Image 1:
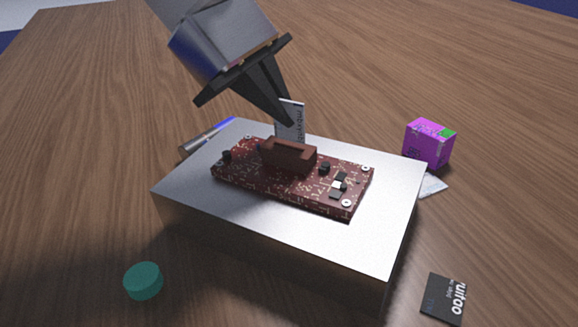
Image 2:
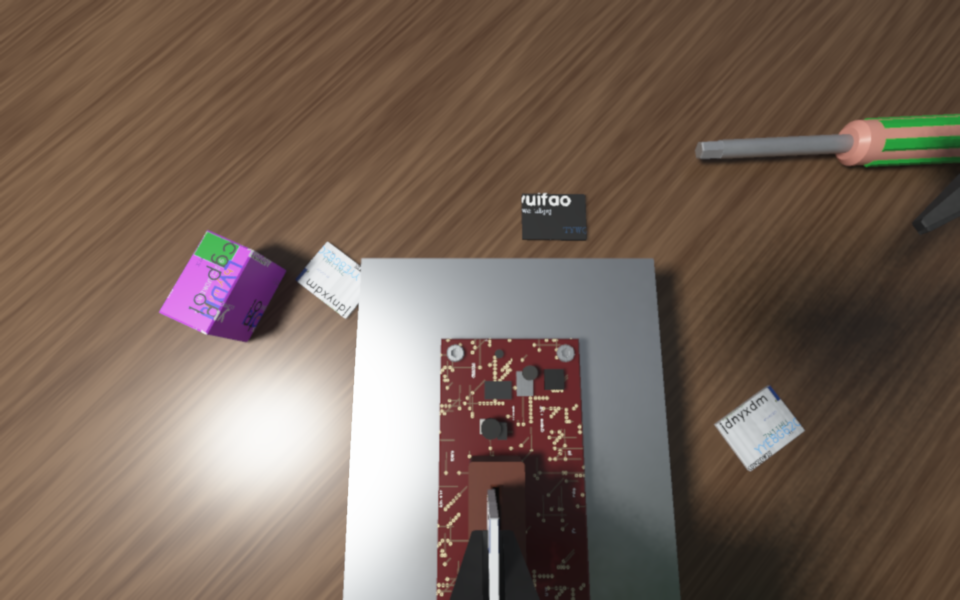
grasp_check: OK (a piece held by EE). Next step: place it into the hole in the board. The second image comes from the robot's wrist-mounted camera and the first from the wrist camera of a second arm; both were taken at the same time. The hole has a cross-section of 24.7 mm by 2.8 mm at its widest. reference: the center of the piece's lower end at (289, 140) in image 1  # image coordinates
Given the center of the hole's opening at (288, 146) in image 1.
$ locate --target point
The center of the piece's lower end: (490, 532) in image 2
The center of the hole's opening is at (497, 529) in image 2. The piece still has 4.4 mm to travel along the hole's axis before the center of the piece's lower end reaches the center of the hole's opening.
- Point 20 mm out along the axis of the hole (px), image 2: (499, 552)
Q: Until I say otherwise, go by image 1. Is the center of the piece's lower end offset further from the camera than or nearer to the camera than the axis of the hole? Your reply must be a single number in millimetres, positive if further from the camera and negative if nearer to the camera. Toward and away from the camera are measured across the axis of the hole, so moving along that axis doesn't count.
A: 1.5
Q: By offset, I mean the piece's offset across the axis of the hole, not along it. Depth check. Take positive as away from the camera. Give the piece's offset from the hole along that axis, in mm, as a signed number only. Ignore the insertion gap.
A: +1.5
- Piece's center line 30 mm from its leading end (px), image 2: (494, 572)
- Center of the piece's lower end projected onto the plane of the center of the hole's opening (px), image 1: (290, 145)
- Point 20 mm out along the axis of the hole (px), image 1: (287, 123)
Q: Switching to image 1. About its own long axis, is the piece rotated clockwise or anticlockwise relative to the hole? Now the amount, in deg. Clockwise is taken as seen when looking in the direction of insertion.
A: 0.0°
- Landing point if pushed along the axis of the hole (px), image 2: (490, 527)
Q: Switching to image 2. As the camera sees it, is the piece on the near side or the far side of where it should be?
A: the near side
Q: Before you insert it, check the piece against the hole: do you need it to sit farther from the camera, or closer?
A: Farther
